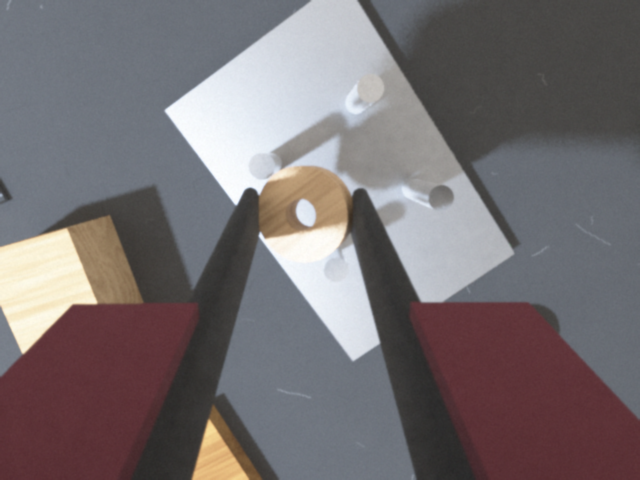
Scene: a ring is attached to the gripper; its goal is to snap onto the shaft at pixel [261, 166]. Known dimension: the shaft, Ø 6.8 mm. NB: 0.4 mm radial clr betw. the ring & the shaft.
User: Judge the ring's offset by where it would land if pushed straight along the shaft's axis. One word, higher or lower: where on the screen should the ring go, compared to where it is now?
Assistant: higher
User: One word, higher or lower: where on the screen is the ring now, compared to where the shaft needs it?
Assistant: lower
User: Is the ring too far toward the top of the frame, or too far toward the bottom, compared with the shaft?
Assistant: Too far toward the bottom
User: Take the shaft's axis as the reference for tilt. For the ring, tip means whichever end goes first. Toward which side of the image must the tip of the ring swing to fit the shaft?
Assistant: Left
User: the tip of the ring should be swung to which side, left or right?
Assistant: left
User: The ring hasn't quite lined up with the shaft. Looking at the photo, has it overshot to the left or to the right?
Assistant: It has overshot to the right.
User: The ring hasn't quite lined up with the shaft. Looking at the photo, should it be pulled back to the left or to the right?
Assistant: It should be pulled back to the left.
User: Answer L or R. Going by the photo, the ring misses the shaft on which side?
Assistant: R
